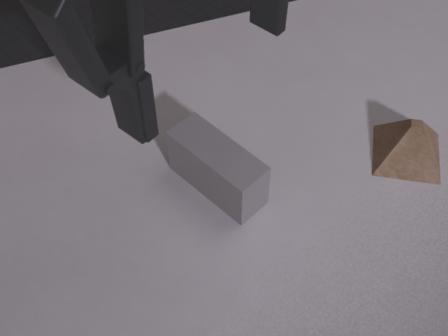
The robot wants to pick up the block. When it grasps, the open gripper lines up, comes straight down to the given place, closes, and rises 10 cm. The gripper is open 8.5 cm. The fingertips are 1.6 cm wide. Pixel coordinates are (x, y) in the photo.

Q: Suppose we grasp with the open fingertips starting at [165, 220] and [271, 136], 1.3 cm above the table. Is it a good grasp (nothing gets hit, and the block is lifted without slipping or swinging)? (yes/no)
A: yes
